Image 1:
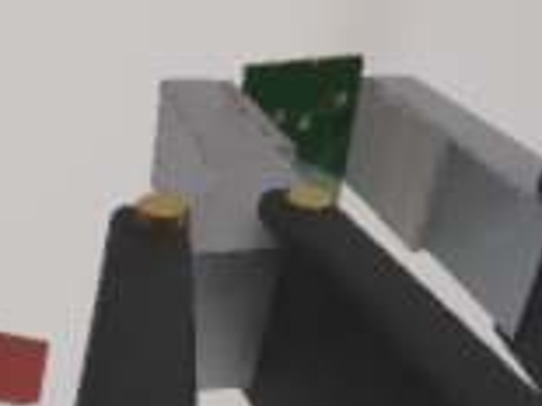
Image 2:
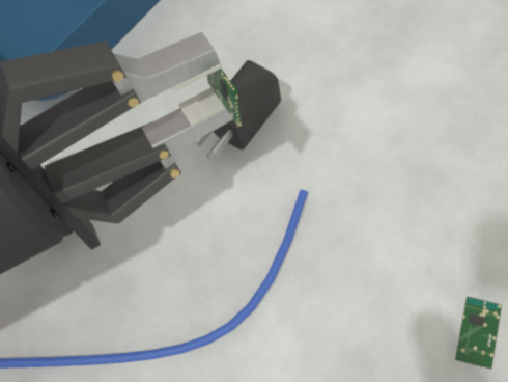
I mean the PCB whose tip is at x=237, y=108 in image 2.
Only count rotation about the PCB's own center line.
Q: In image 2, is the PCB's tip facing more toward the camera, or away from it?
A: toward

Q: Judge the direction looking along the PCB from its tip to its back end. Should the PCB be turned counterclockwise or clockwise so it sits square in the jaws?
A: counterclockwise

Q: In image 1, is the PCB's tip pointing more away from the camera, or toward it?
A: away

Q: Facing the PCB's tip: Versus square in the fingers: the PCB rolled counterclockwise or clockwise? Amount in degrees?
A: 12° clockwise

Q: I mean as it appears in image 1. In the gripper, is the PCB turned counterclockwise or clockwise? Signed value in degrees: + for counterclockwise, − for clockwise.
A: 12
